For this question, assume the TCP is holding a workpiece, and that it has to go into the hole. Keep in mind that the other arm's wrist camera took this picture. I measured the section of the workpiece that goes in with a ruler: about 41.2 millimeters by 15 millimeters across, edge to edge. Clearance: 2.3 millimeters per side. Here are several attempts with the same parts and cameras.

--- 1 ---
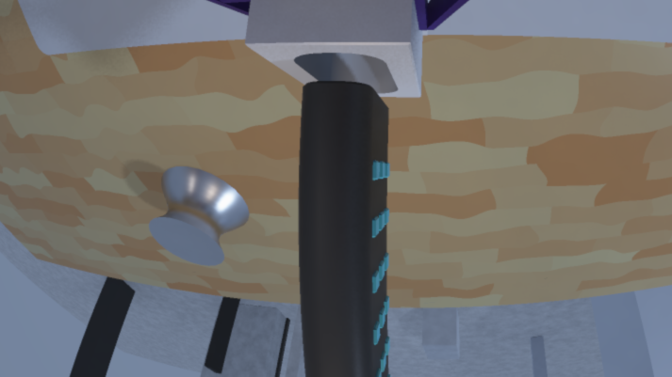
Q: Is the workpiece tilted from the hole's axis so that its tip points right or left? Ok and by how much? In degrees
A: 0.0°
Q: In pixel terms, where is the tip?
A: (351, 97)
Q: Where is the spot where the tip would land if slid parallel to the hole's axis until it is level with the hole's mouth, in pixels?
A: (352, 77)

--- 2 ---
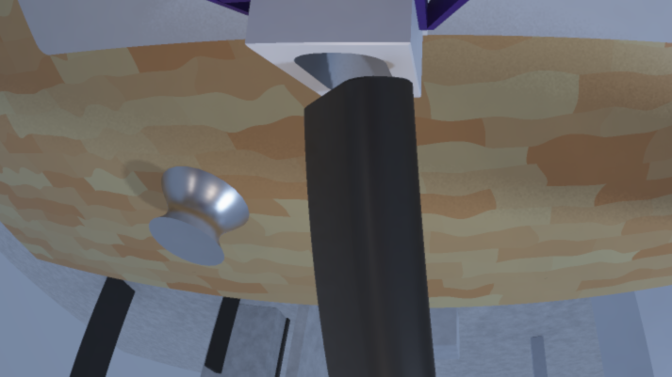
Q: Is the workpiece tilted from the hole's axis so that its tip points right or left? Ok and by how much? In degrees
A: Left, 4.7°
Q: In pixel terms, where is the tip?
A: (351, 96)
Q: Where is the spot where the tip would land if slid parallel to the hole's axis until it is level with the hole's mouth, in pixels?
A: (352, 74)

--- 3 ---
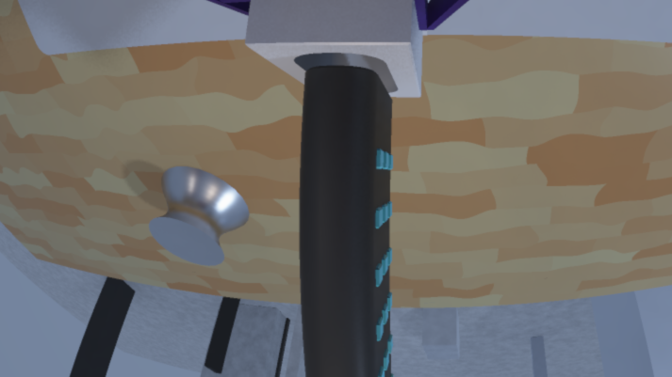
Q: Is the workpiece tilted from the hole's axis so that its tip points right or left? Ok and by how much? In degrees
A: Right, 0.1°
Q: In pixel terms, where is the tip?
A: (354, 86)
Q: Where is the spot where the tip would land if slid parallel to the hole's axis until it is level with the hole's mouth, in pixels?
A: (355, 75)

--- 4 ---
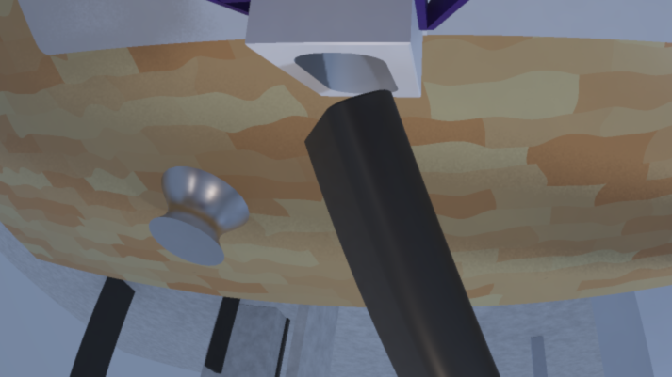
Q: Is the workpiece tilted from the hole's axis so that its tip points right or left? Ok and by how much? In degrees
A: Left, 20.7°
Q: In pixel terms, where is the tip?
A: (341, 118)
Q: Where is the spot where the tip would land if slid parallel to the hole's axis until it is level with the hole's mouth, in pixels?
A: (343, 77)

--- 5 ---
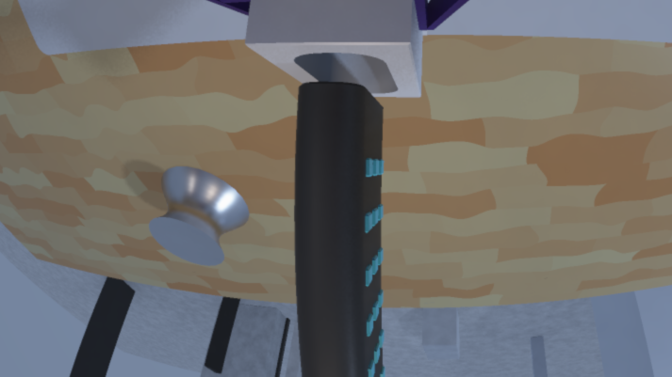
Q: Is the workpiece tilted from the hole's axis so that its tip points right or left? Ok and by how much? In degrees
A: 0.0°
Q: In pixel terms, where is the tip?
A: (346, 96)
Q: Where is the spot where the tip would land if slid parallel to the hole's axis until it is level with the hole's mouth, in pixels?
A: (347, 80)
